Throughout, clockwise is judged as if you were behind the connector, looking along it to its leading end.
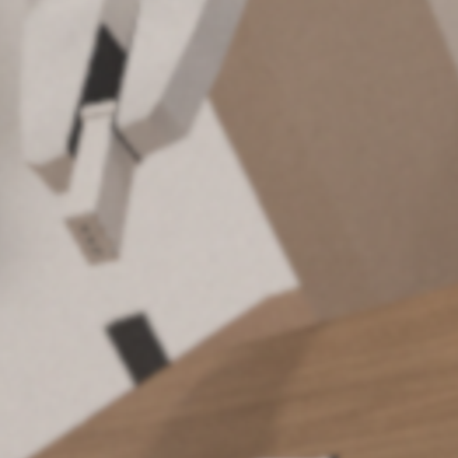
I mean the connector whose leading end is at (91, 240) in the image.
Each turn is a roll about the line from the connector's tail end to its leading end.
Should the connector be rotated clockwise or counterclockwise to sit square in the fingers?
Clockwise
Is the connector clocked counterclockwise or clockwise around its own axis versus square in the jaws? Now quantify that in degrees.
Counterclockwise, 13.7°
